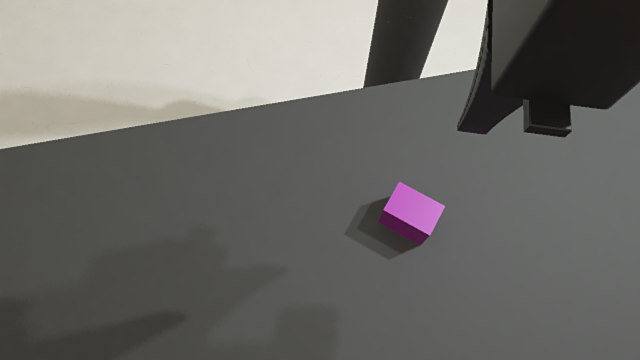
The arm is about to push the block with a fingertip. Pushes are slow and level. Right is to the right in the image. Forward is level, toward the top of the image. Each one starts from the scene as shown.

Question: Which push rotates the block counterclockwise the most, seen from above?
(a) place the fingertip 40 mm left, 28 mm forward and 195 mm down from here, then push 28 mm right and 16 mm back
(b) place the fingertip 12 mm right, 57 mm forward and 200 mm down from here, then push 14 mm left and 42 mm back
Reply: (b)
